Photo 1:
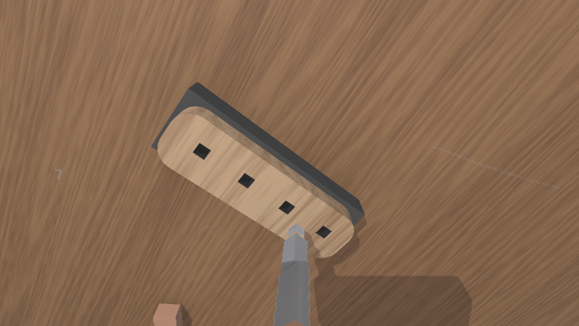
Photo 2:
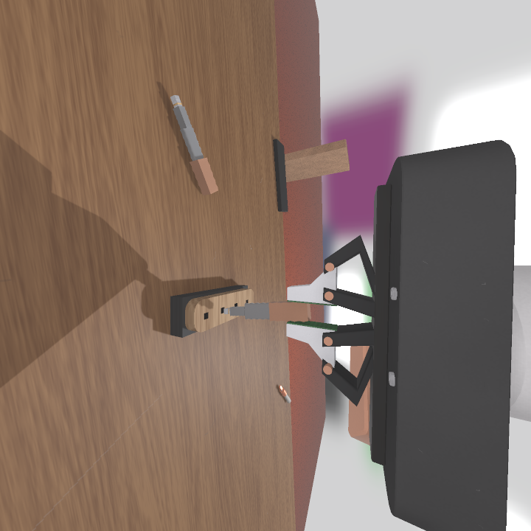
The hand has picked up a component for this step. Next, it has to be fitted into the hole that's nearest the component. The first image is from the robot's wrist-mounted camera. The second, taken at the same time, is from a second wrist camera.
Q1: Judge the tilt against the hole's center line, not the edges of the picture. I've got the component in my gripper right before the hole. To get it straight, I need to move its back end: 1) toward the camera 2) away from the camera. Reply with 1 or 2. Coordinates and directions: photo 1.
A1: 1

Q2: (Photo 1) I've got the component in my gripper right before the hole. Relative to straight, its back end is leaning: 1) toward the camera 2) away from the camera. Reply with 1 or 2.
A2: 2

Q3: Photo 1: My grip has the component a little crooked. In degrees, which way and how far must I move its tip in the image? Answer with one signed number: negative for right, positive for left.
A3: 4.0°

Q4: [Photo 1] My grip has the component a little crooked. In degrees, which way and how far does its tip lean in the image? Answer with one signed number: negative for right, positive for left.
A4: -4.0°

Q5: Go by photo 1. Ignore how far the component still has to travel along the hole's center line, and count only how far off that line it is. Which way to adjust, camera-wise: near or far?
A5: Near.

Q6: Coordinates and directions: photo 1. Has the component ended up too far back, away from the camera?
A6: Yes

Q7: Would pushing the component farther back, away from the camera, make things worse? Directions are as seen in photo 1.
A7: Yes

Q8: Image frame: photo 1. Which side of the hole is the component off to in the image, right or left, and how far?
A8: Right, 3.2 mm

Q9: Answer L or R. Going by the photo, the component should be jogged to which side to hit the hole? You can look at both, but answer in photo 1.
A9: L

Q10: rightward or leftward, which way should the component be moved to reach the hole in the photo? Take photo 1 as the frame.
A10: leftward
